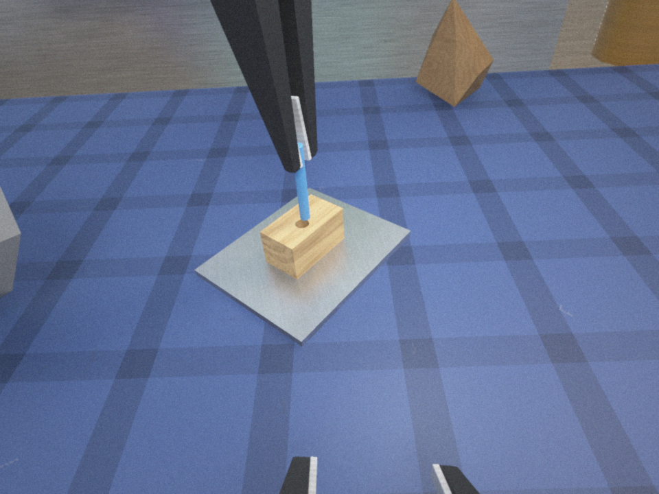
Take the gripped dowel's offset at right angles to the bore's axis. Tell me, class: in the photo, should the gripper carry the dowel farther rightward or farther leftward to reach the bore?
It should carry it farther leftward.
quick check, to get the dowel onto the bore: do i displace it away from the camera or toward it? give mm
toward the camera, 2.5 mm
